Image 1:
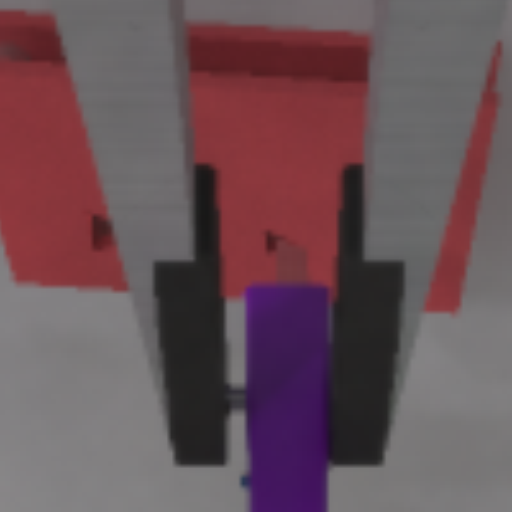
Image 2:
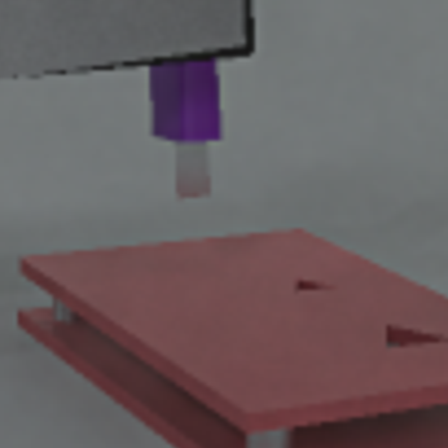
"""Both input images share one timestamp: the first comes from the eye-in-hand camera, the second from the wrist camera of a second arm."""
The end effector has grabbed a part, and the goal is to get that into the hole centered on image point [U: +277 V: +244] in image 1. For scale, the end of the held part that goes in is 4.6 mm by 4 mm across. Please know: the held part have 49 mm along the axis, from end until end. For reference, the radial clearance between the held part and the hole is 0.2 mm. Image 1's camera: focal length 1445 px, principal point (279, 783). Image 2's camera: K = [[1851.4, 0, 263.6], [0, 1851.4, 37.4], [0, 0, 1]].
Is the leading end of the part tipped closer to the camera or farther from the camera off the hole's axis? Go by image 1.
Farther
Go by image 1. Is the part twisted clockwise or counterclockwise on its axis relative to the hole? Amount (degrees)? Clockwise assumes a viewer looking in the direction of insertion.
Unclear from this view: probably between 19° clockwise and 18° counterclockwise. I'd look again from closer, or from another side.
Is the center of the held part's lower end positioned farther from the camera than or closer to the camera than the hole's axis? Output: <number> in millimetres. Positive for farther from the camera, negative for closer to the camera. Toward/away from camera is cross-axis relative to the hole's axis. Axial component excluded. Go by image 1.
-16.5
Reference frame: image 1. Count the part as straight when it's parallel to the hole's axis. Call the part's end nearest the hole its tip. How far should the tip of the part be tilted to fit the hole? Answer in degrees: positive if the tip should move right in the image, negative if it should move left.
+5°
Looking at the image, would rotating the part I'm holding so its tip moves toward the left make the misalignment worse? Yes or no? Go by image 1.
Yes
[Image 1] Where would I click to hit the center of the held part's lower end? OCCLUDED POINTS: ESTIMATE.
(287, 249)
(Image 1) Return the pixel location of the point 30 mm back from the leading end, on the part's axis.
(288, 454)
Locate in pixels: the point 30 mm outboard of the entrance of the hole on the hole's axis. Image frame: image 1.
(259, 432)
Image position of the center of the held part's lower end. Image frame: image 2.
(189, 195)
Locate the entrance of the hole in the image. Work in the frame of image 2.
(309, 285)
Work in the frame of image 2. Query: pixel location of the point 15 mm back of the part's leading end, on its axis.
(183, 77)
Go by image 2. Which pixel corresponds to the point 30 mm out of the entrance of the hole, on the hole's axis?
(316, 56)
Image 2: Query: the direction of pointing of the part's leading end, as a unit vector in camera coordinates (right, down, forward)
[0.04, 1.00, 0.08]
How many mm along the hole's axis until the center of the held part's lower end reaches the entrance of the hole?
12.7 mm
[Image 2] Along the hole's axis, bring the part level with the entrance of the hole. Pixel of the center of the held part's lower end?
(187, 293)
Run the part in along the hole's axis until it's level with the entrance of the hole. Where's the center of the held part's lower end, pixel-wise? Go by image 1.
(295, 167)
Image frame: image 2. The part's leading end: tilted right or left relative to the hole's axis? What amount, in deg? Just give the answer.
Right, 4°
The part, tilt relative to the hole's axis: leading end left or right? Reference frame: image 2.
Right
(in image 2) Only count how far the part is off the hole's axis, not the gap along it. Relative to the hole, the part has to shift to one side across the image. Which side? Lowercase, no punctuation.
right
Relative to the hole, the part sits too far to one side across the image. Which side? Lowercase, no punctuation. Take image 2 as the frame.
left
